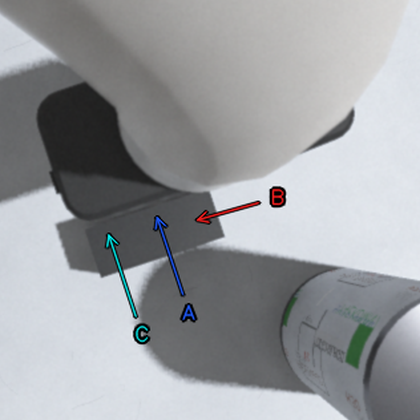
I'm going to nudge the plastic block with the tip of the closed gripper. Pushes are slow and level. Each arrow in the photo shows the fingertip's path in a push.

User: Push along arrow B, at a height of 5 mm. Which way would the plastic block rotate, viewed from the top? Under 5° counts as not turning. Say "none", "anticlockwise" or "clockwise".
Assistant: none
